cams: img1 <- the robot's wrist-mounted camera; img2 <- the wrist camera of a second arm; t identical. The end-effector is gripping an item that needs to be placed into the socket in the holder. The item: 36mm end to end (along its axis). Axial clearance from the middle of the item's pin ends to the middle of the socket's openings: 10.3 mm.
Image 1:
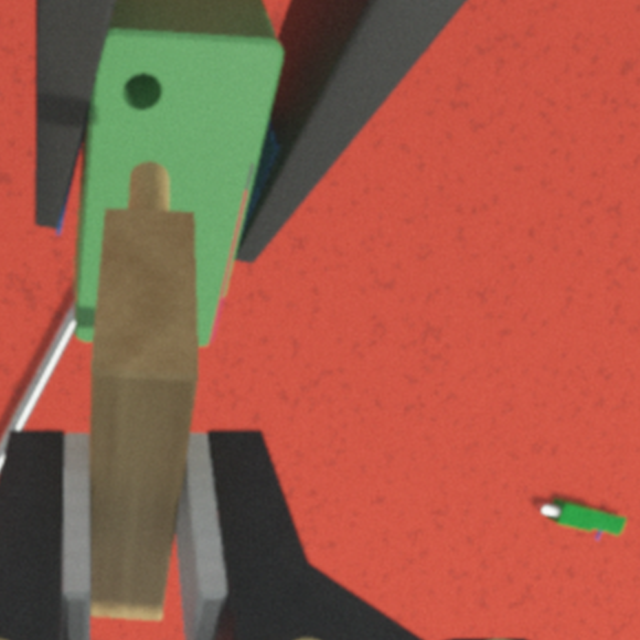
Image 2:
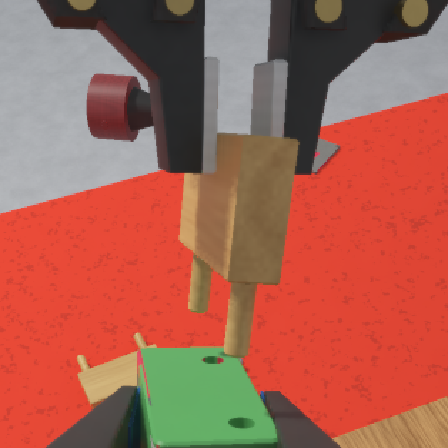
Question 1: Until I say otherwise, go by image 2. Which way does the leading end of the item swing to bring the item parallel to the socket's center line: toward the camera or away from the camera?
Away
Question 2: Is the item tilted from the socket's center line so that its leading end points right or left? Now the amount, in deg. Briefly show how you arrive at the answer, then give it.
Leading end at [214, 331]
30 mm back along its center line: [231, 171]
If it were straight, that would be at [221, 171]
The difference has a component of 10.5 px right
At about 5.48 px/mm, that's 10.5 / 5.48 = 1.9 mm
Its back end leans asin(1.9 / 30) = 4° that way, so its leading end points left
Answer: 4 degrees left
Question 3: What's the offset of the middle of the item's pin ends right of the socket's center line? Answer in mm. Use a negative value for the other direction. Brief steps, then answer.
Leading end at [214, 331], socket at [225, 388]
Gap along the axis ≈ 10.3 mm
Pushed straight in, it lands at [213, 380]
Its miss has a component of 13.2 px left
Scale that way ≈ 4.97 px/mm
Offset = 13.2 / 4.97 = 2.7 mm
Answer: -2.7
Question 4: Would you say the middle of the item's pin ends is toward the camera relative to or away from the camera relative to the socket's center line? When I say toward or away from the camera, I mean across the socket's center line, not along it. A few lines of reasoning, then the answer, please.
Image 2: leading end at [214, 331], socket at [225, 388]
Image 1: leading end at [142, 282], socket at [128, 207]
Let g be the gap along the axis, d the offset away from image 2's camera, and s the offset to the right in image 2
s ≈ -2.6 mm
In image 2 it looks 11.1 mm out along the axis: 0.93 g + 0.36 d = 11.1
In image 1 it looks 9.9 mm out along the axis: 0.57 g + 0.78 d - 0.27 s = 9.9
Solving: g = 10.3 mm, d = 4.3 mm
Answer: Away
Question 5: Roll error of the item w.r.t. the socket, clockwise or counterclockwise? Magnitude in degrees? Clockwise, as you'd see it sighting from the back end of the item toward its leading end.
4 degrees counterclockwise
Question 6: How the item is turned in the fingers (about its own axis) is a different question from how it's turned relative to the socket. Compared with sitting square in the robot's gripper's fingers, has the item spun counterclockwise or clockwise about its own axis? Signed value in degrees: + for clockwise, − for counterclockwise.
0
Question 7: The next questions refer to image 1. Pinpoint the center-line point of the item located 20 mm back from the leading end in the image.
[137, 398]
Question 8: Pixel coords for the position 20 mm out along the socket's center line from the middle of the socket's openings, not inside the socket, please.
[135, 303]
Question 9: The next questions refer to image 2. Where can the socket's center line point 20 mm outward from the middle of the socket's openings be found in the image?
[230, 288]
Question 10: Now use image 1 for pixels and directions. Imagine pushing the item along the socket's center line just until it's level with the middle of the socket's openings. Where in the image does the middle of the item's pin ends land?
[138, 235]
